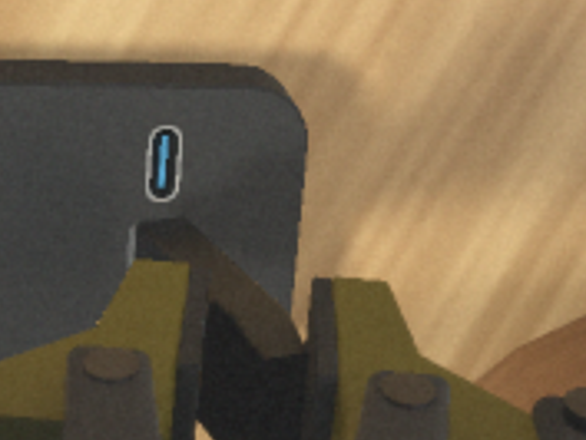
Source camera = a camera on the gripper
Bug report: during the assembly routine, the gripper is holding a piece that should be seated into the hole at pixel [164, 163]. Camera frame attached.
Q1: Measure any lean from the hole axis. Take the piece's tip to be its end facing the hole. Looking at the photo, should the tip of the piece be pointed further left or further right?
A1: It should be pointed further right.

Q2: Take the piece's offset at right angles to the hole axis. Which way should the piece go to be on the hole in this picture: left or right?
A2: right

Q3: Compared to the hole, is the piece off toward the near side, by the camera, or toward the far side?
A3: Toward the far side, 8 mm.

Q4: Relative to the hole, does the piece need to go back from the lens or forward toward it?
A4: Forward toward the lens, 8 mm.

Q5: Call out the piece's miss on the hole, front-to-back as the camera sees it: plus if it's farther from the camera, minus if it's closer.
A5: +8 mm
